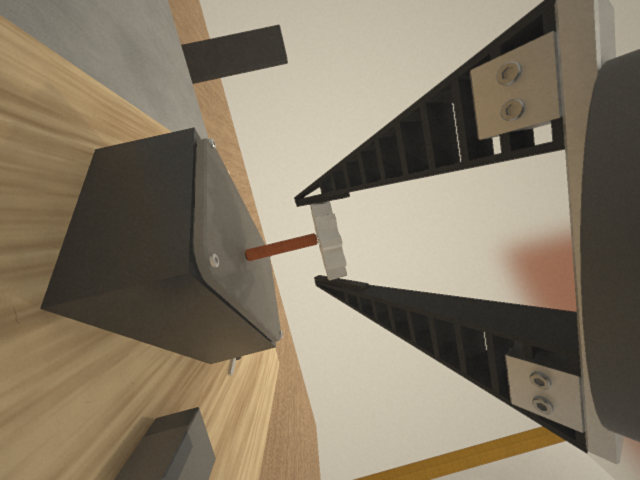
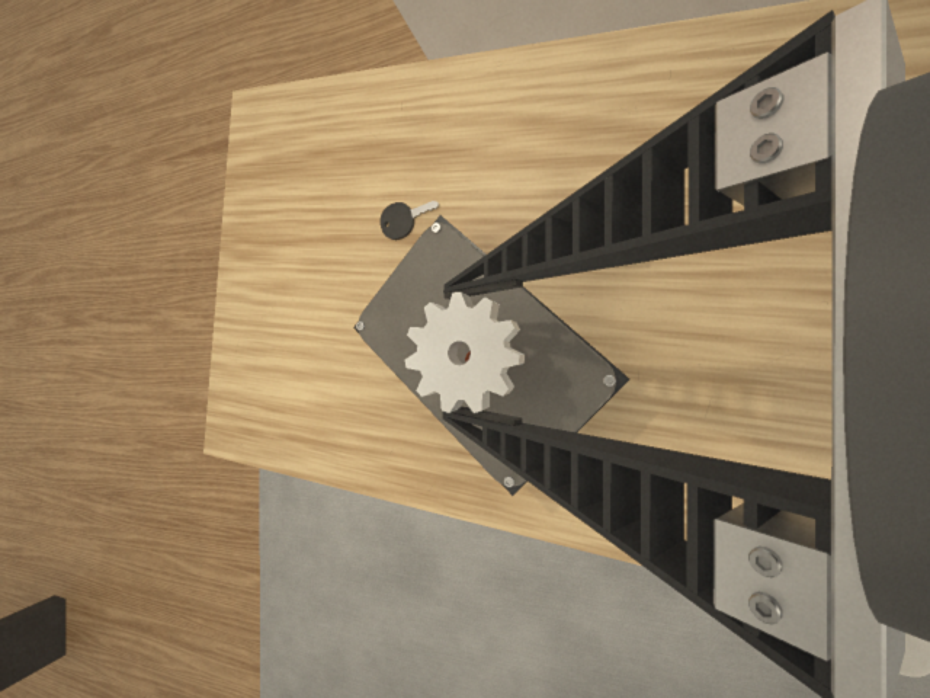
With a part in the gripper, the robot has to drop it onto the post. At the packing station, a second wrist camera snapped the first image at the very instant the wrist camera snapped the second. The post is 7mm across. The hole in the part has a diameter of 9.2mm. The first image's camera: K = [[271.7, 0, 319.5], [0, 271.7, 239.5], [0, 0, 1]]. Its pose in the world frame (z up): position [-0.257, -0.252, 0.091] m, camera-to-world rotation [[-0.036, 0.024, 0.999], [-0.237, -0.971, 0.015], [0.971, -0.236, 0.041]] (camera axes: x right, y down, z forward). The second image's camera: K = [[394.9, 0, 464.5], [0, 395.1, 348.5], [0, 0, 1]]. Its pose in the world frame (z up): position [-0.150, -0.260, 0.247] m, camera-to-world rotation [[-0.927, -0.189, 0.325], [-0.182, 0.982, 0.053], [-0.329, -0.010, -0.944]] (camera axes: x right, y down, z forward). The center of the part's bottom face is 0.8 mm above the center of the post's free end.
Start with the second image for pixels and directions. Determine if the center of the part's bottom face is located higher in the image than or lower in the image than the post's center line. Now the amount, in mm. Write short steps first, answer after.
Leading end at (467, 353), post at (472, 359)
Gap along the axis ≈ 0.8 mm
Pushed straight on, it lands at (468, 353)
Its miss has a component of 6.1 px up in the image
Scale that way ≈ 2.48 px/mm
Offset = 6.1 / 2.48 = 2.5 mm
So: higher, 2.5 mm
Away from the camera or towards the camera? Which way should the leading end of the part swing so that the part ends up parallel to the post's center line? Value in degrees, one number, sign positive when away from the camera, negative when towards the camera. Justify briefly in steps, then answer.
If it were straight, the part would be seen about 19° from end-on
It's seen about 19° from end-on
Its tail end leans 19 - 19 = 0°
So: 0
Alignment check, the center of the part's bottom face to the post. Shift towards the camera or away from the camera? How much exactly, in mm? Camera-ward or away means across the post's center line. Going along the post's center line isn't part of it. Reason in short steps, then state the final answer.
The second image: leading end at (467, 353), post at (472, 359)
The first image: leading end at (319, 241), post at (316, 238)
Let g be the gap along the axis, d the offset away from the second image's camera, and s the offset downward in the second image
s ≈ -2.5 mm
In the second image it looks 1.7 mm out along the axis: 0.31 g + 0.95 d + 0.02 s = 1.7
In the first image it looks 0.8 mm out along the axis: 1.0 g - 0.03 d + 0.01 s = 0.8
Solving: g = 0.9 mm, d = 1.6 mm
So: towards, 1.6 mm
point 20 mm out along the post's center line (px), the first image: (350, 230)
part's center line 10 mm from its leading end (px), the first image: (335, 237)
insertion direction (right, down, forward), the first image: [-0.97, 0.24, -0.04]
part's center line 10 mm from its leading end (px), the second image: (459, 353)
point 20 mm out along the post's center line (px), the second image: (454, 359)
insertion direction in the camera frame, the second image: [0.33, 0.01, 0.94]
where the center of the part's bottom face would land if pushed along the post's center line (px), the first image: (317, 242)
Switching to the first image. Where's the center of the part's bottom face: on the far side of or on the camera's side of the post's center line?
far side
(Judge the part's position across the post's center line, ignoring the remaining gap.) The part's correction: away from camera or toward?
Toward the camera.
